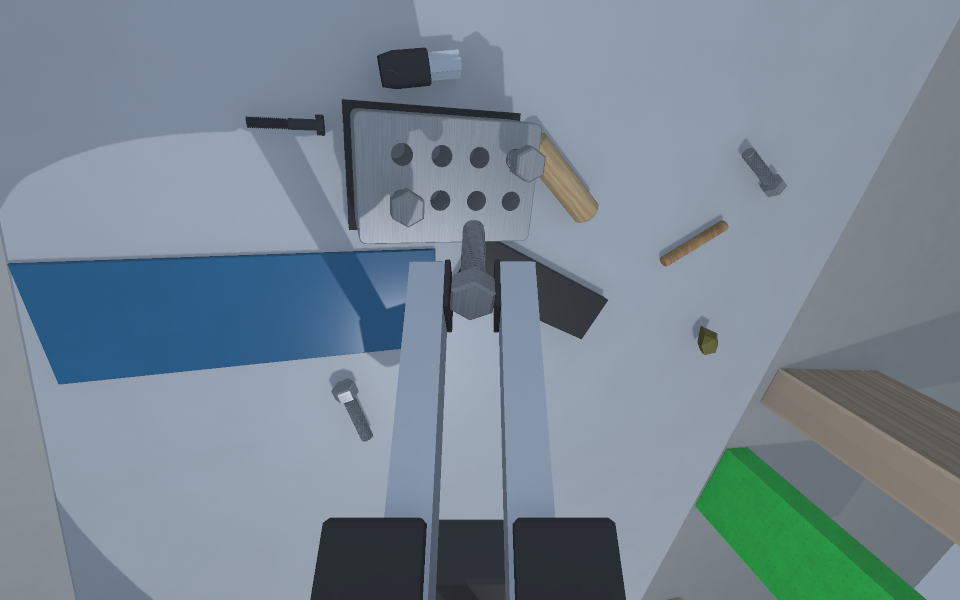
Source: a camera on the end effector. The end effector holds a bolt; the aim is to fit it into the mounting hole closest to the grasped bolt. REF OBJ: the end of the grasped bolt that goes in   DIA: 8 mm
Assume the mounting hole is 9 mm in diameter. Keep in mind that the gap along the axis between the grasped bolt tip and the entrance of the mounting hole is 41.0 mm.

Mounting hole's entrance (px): (440, 200)
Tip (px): (473, 229)
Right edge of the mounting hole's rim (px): (450, 199)
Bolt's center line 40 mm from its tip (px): (472, 299)
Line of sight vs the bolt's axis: 30°
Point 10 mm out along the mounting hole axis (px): (445, 205)
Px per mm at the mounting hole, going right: 2.2
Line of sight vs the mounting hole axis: 18°
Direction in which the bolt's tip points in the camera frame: [0.00, -0.63, 0.78]
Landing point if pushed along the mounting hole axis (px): (446, 203)
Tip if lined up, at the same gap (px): (466, 225)
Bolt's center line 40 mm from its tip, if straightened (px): (515, 269)

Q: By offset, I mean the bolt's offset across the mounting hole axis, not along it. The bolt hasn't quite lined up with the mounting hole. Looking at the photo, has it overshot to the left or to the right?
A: It has overshot to the right.

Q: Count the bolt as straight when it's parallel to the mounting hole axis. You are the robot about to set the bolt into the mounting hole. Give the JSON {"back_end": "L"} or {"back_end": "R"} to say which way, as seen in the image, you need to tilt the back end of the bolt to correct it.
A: {"back_end": "R"}

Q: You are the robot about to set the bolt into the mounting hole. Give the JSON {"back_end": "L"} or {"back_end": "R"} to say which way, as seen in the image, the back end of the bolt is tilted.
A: {"back_end": "L"}

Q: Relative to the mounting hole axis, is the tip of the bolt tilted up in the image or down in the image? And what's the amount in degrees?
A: Up, 13°
